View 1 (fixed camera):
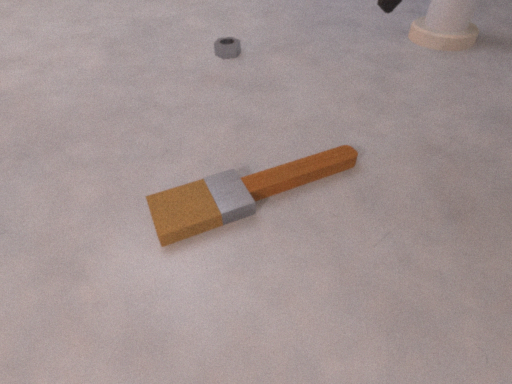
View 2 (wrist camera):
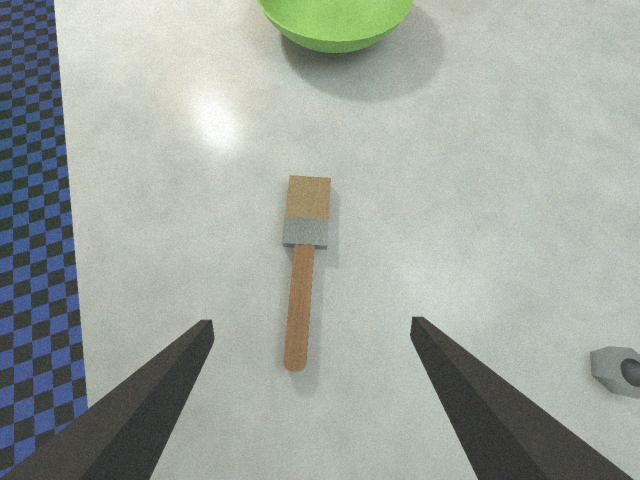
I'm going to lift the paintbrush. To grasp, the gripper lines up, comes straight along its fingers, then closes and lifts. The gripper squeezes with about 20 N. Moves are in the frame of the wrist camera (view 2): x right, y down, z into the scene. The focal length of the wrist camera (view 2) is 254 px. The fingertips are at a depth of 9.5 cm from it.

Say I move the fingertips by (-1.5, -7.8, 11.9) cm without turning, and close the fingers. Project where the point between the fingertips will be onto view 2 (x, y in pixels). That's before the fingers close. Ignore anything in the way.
(299, 186)

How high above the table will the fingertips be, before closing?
4.2 cm

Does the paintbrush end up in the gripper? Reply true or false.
false
